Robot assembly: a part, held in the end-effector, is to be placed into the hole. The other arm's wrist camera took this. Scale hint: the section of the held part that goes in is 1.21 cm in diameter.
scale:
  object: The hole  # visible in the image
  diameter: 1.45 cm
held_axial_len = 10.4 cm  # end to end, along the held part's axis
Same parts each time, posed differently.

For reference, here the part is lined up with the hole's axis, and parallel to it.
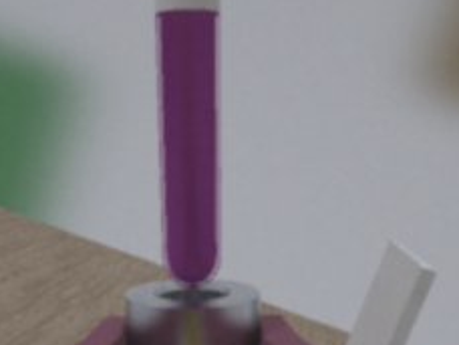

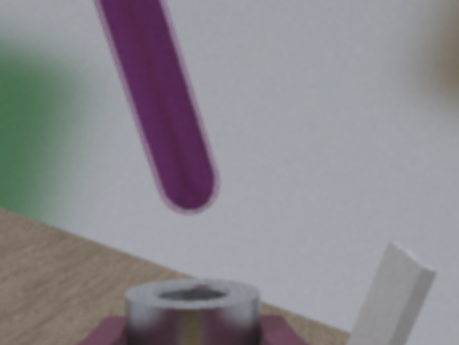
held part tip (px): (198, 212)
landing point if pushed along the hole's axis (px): (199, 297)

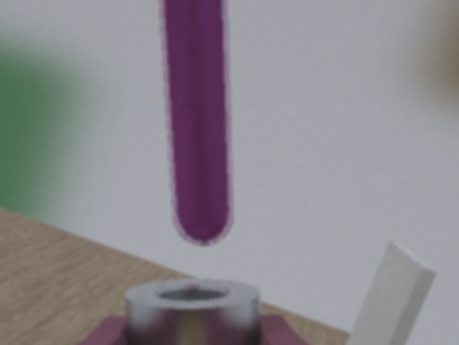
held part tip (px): (204, 244)
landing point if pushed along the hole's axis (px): (205, 295)

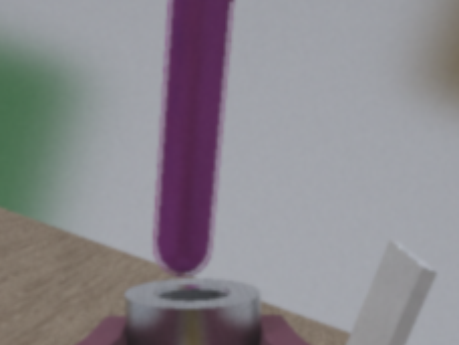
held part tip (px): (180, 276)
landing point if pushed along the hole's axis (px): (180, 294)

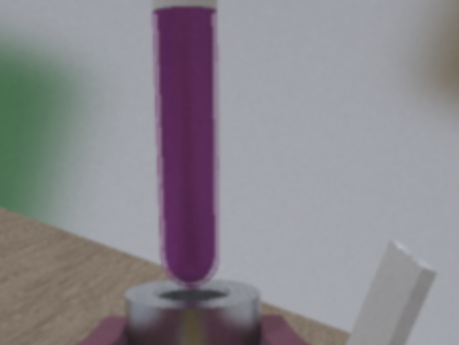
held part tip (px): (190, 286)
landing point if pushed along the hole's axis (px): (190, 293)

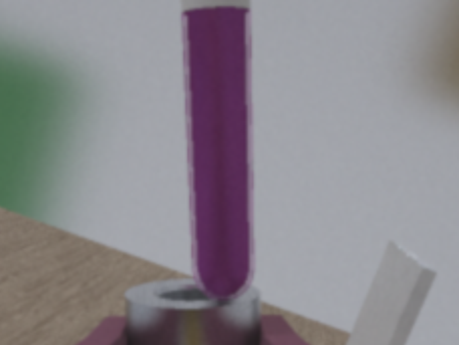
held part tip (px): (224, 299)
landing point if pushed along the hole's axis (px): (224, 300)

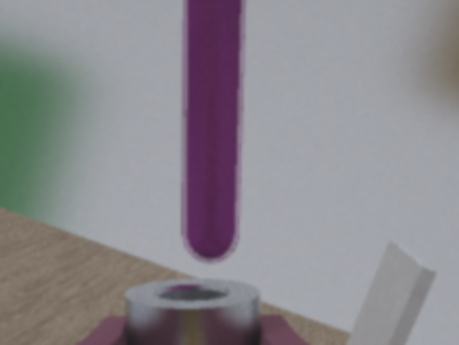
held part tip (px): (209, 262)
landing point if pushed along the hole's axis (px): (210, 288)

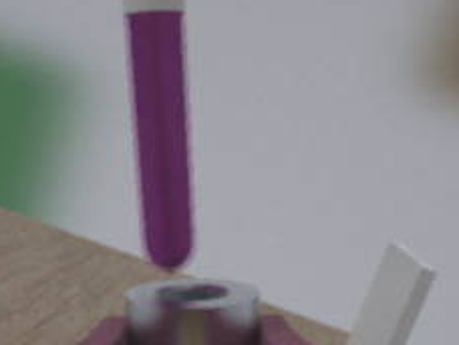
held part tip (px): (170, 271)
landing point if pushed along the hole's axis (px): (170, 282)
